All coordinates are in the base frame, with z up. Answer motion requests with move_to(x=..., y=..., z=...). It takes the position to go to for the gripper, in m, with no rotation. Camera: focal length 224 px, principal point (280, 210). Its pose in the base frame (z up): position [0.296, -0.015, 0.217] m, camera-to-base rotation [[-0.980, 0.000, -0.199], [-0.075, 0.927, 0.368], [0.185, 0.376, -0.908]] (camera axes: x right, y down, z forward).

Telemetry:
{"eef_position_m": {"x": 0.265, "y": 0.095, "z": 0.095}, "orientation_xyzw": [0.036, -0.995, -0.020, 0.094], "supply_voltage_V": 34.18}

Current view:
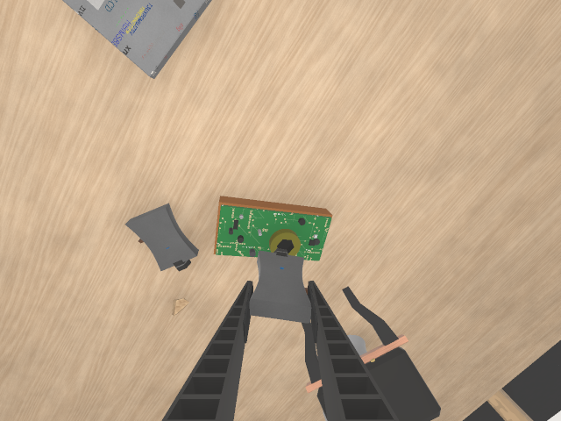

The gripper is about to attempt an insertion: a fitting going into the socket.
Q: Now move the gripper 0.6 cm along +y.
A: move_to(x=0.265, y=0.101, z=0.095)
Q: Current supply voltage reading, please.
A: 34.18 V
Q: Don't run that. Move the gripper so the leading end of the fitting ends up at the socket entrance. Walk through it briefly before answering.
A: Now at {"x": 0.265, "y": 0.095, "z": 0.095}
Move by {"x": -0.009, "y": 0.002, "z": -0.019}
x: 0.265 - 0.009 = 0.256
y: 0.095 + 0.002 = 0.097
z: 0.095 - 0.019 = 0.076
So: move_to(x=0.256, y=0.097, z=0.076)
